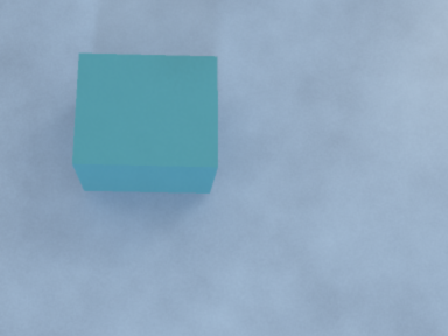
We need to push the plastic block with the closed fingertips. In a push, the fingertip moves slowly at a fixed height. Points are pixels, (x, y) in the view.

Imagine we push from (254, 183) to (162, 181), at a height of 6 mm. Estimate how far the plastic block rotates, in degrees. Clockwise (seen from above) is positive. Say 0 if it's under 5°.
32
